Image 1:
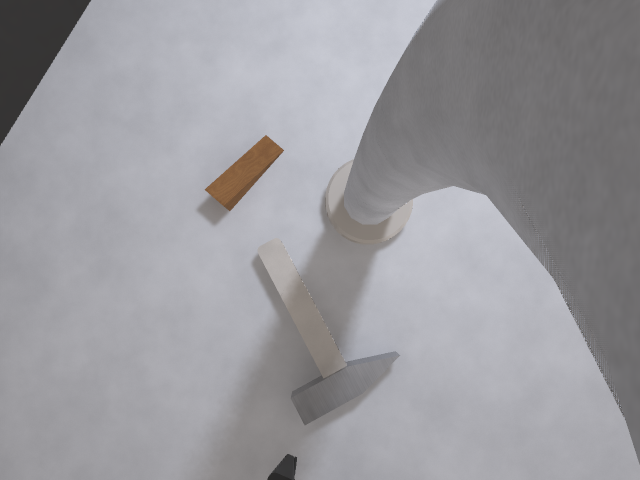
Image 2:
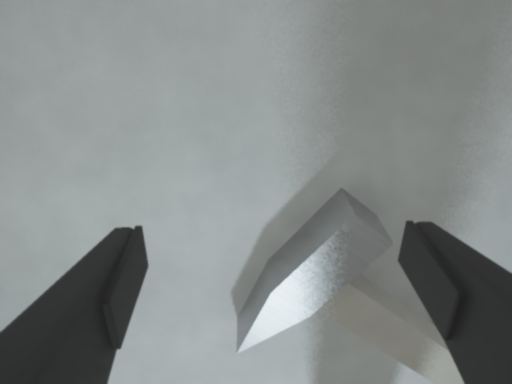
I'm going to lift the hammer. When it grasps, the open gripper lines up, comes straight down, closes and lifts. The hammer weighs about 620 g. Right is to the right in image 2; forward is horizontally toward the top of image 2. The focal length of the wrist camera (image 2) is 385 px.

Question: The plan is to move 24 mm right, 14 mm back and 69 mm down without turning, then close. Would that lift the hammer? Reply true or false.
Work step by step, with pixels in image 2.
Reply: Open fingertips: (226, 188) and (393, 186)
Their height above the table: 11 mm
Way in: clear.
The fingers overlap it by 18 mm from their tips.
They only catch its edge, so the first finger pushes it aside.
Answer: false

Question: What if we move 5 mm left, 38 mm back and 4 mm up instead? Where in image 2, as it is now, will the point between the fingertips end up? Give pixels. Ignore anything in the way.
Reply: (260, 332)

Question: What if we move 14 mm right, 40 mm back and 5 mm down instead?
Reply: (307, 316)
